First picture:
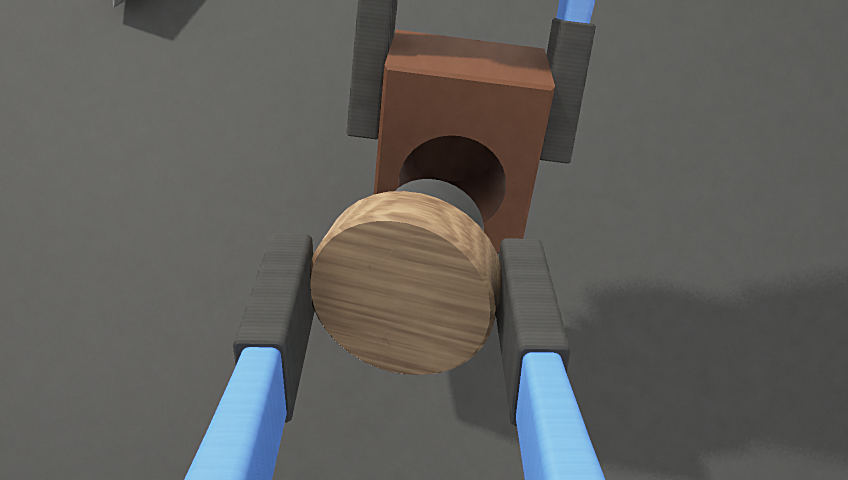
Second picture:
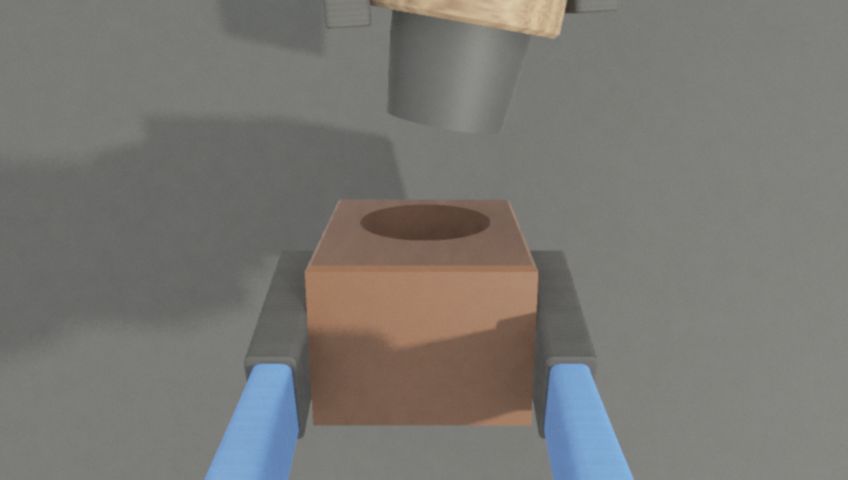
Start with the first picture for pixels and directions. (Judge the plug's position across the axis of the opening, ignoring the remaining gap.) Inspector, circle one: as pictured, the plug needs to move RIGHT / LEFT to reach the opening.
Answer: Right
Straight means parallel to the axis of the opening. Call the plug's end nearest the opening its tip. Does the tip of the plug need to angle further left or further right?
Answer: Further left
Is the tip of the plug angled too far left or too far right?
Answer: Too far right
